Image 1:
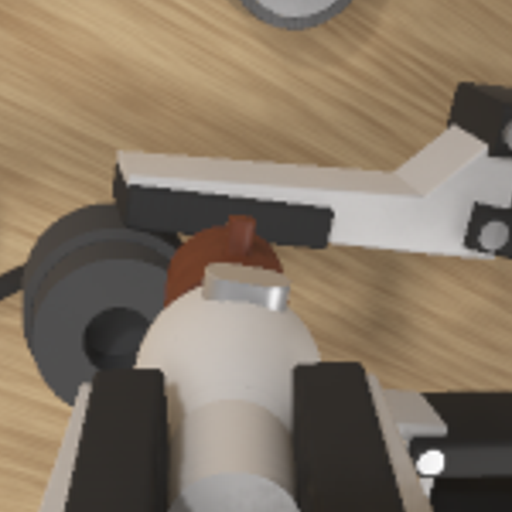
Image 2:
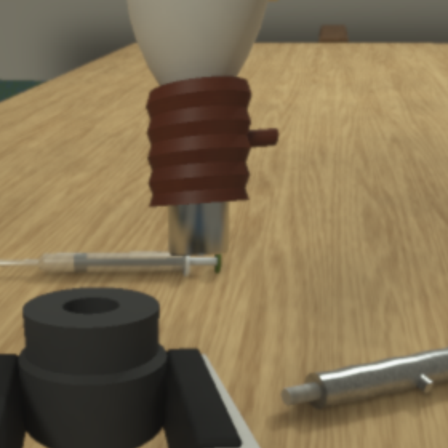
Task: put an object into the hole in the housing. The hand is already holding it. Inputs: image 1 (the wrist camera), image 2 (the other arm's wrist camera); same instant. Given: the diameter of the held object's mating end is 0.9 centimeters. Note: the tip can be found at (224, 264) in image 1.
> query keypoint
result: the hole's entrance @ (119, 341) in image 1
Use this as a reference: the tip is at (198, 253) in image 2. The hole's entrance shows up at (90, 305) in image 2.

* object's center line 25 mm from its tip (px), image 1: (227, 339)
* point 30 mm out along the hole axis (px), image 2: (85, 118)
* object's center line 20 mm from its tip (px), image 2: (197, 107)
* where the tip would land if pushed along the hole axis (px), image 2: (194, 321)
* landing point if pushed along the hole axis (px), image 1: (213, 238)

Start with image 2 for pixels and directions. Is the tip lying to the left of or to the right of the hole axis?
right

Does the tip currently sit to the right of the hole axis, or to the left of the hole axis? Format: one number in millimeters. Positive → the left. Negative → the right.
-17.4

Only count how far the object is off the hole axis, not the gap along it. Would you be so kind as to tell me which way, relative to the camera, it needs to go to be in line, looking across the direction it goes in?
Away from the camera

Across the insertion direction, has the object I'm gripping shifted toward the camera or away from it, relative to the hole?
It has shifted toward the camera.

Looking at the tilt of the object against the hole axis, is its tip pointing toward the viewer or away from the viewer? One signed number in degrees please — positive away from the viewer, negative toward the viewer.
-7

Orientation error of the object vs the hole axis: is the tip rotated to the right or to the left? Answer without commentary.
right

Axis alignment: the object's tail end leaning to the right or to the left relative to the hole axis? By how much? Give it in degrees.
3 deg left

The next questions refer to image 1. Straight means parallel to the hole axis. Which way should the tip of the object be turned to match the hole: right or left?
Left

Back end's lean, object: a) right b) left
b
